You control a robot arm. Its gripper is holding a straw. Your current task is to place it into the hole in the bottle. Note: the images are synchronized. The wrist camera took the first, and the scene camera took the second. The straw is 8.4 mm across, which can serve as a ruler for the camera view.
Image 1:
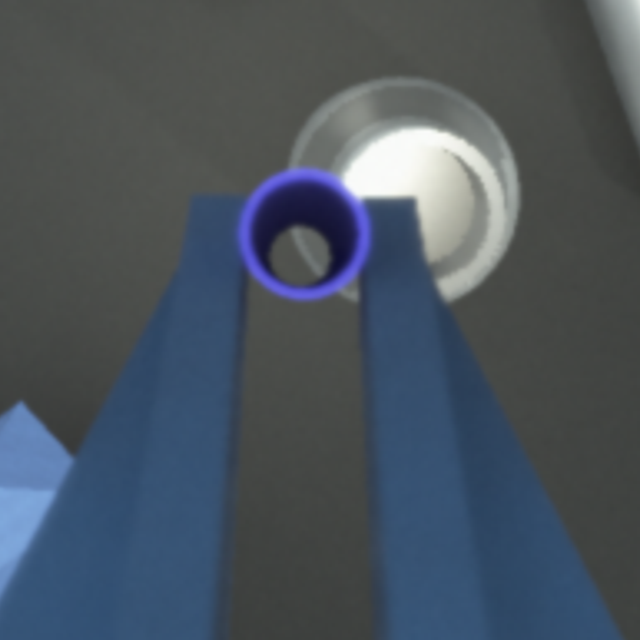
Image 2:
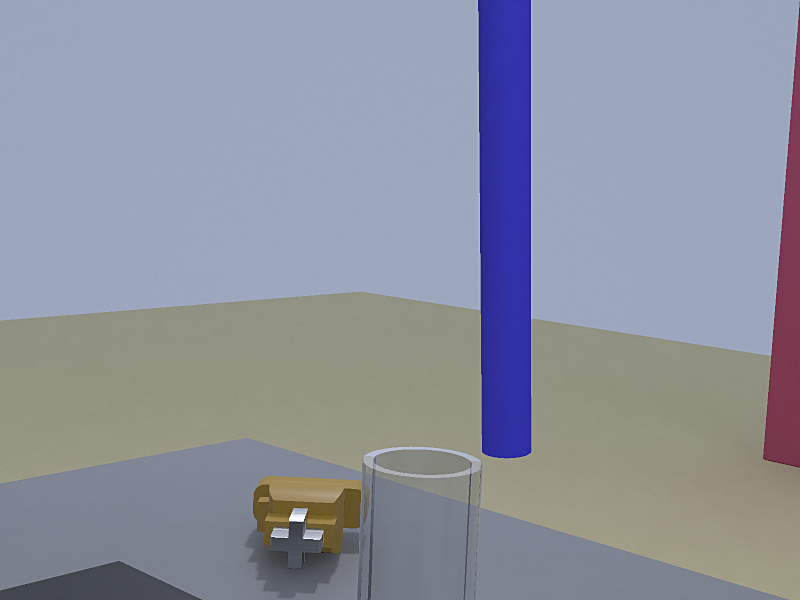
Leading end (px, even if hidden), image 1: (300, 256)
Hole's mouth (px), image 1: (421, 213)
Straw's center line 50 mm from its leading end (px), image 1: (301, 251)
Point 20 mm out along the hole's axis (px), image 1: (429, 221)
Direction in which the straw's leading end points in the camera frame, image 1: [-0.01, 0.11, 0.99]
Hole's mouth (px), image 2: (422, 461)
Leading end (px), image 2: (506, 450)
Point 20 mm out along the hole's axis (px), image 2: (427, 351)
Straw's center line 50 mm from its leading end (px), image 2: (505, 157)
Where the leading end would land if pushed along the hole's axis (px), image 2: (505, 477)
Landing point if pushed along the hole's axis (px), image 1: (300, 254)

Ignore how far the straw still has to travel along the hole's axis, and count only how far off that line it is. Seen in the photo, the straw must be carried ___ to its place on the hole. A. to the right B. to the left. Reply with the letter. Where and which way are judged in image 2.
B

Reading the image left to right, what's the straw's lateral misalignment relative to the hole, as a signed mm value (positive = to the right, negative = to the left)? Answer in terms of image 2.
+14.5 mm

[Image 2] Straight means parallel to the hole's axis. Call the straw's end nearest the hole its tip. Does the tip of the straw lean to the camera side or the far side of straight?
It leans to the far side, by 3°.

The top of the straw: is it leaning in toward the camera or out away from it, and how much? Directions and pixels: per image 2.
In toward the camera, 3 degrees

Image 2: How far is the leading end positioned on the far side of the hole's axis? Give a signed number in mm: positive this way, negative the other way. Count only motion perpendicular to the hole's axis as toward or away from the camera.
-7.7

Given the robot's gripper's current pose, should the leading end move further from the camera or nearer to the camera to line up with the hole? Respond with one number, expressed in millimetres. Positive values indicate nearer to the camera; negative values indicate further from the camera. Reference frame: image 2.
-7.7

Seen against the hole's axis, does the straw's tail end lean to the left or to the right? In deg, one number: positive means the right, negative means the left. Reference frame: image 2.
-3

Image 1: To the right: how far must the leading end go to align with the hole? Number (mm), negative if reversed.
15.6

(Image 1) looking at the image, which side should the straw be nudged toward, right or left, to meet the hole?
right
